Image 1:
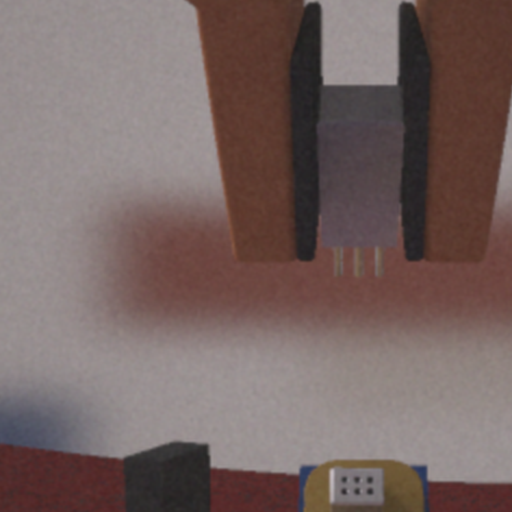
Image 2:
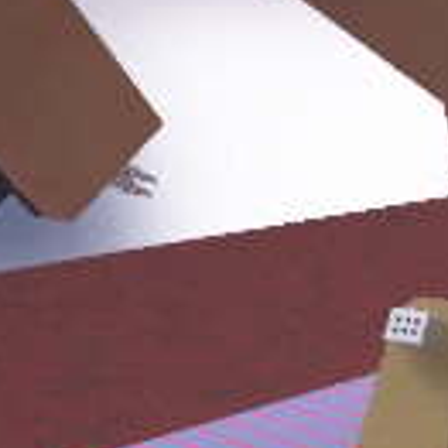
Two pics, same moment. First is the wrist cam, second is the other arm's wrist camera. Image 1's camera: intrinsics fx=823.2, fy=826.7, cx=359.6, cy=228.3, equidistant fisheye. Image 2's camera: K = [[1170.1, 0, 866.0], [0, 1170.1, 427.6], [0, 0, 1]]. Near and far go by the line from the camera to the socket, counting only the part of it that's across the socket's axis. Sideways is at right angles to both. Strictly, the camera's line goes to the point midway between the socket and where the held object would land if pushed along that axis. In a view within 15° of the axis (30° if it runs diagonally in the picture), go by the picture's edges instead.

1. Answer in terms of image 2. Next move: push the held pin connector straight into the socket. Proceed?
Yes. It's lined up and straight, so guide it straight in.
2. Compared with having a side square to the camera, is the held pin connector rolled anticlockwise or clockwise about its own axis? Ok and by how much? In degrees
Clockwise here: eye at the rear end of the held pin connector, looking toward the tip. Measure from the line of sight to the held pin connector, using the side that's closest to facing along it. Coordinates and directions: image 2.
Can't tell exactly from this view: somewhere between 1 degree anticlockwise and 39 degrees anticlockwise. I'd look again from closer, or from another side.
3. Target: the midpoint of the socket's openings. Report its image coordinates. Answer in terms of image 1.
(357,485)
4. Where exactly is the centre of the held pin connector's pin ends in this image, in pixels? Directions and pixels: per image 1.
(358,265)
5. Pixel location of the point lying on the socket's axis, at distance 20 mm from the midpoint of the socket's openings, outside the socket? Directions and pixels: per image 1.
(357,442)
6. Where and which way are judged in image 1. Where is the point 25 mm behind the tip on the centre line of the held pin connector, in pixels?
(360,115)
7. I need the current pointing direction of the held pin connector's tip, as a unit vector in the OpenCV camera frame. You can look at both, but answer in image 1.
[-0.01, 0.64, 0.76]
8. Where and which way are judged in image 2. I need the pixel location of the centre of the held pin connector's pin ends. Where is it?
(141,186)
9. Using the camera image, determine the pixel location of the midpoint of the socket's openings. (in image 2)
(406,325)
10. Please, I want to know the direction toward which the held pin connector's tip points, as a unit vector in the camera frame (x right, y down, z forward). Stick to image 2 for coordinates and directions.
[0.26, 0.25, 0.93]
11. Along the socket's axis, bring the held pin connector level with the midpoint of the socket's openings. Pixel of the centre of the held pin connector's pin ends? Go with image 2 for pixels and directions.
(405,326)
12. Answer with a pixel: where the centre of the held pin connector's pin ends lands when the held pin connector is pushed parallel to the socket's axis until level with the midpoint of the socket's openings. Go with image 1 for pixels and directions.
(357,485)
